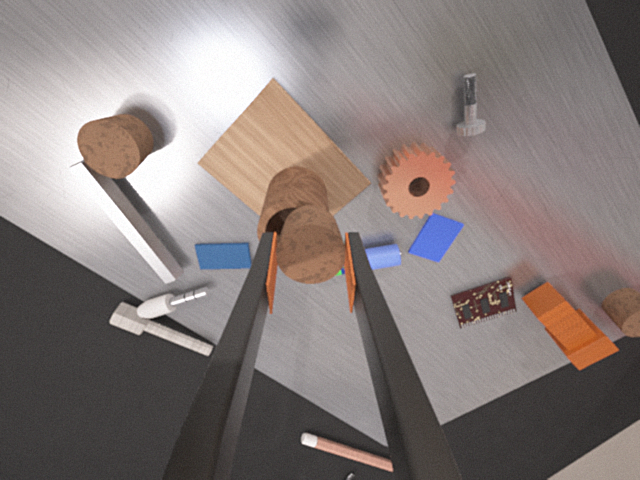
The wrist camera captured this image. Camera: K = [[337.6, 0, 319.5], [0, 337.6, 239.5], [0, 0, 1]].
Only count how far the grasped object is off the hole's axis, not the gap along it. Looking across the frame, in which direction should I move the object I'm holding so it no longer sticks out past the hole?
To the left.
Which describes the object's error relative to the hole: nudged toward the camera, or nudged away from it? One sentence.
It's nudged toward the camera.
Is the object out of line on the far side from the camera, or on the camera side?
On the camera side, 5 mm.
